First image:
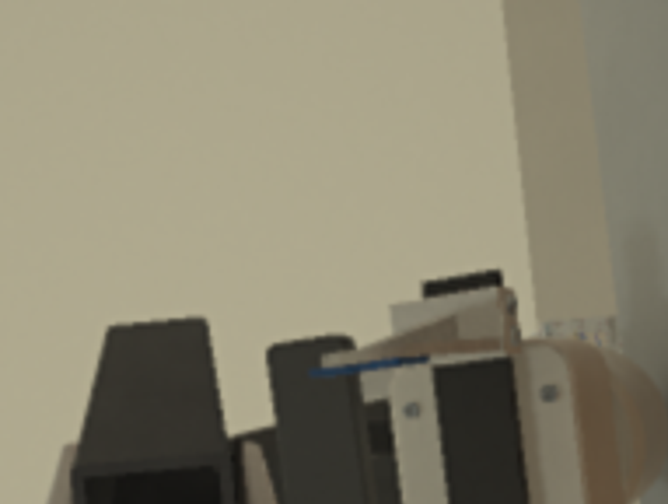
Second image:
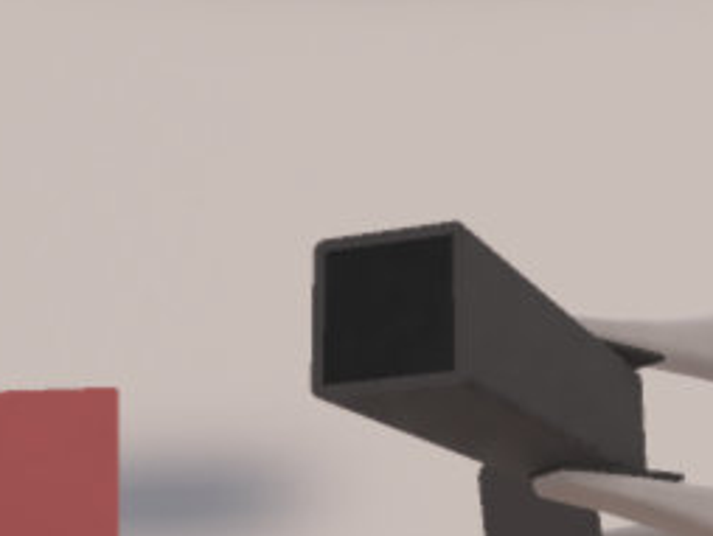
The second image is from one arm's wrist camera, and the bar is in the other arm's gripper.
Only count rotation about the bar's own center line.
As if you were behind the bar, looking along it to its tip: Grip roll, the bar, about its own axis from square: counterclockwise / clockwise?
counterclockwise
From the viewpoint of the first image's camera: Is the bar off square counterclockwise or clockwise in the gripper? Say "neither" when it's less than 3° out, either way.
counterclockwise
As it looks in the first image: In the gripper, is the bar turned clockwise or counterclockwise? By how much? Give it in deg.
counterclockwise, 5.9°
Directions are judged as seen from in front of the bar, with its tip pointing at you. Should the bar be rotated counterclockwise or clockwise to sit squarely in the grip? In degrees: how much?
counterclockwise, 5.9°
